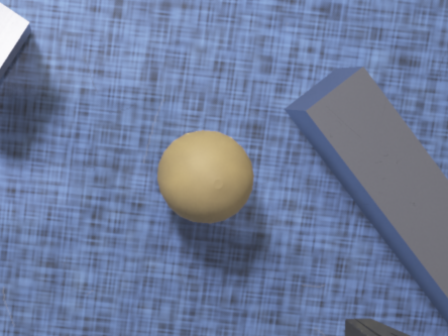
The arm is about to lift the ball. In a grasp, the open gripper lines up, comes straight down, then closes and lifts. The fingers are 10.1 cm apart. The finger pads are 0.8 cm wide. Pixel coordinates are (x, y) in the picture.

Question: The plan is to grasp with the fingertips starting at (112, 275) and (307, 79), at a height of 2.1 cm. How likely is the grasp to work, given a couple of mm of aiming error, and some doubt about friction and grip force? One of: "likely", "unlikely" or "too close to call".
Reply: too close to call
